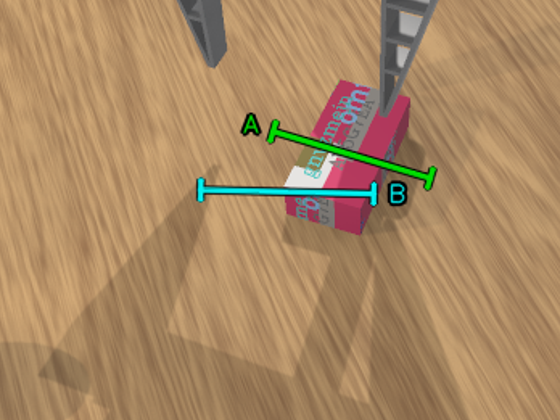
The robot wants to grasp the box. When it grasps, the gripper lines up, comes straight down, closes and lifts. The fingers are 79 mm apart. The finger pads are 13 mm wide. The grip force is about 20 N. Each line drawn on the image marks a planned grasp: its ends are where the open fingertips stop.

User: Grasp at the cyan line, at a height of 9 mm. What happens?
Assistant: A finger hits the box on the way in.
